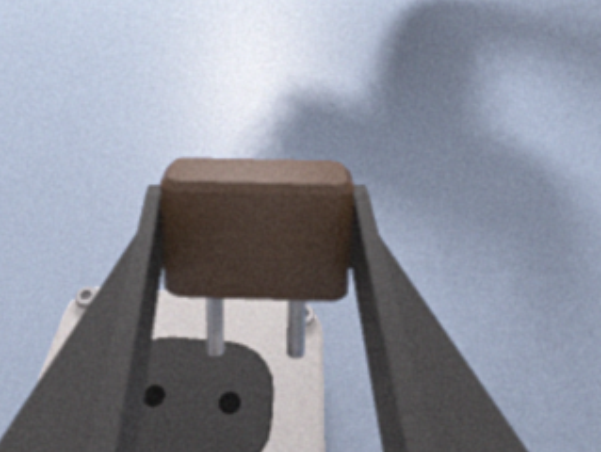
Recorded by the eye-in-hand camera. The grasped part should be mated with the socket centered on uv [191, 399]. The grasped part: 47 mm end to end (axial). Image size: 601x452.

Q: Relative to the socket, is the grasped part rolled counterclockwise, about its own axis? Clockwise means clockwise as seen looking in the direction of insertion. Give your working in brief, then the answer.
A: Across its tip, its midline runs from (206, 350) to (304, 354)
Matched to the socket, that would run from (207, 349) to (304, 356)
So it's rolled about 3° counterclockwise
Final answer: Yes

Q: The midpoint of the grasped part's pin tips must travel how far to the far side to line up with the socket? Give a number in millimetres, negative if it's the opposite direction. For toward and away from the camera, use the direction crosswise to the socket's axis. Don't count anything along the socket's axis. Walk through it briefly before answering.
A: Tip at (255, 352), socket at (191, 399)
Gap along the axis ≈ 15.6 mm
Pushed straight in, it lands at (254, 387)
Its miss has a component of 6.5 px to the far side
Scale that way ≈ 4.0 px/mm
Offset = 6.5 / 4.0 = 1.6 mm
Final answer: -1.6

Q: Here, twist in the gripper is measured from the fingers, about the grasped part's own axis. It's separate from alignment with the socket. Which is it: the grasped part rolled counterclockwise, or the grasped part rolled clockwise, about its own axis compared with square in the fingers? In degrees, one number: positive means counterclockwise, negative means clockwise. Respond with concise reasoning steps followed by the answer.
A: Across its tip, its midline runs from (206, 350) to (304, 354)
Square in the fingers, that would run from (206, 352) to (304, 352)
So it's rolled about 3° clockwise
Final answer: -3

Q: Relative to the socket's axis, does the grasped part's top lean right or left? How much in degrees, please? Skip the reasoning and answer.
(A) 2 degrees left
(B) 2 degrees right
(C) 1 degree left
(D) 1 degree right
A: B

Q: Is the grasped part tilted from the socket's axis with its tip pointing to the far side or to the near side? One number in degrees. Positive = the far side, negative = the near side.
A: -18

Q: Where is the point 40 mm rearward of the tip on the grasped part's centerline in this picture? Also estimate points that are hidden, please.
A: (256, 199)

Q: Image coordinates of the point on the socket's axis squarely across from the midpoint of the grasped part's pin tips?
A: (188, 364)

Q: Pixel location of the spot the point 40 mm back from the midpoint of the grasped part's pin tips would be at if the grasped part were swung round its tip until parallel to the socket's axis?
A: (256, 238)

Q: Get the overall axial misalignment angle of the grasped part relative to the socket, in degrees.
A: 18 degrees
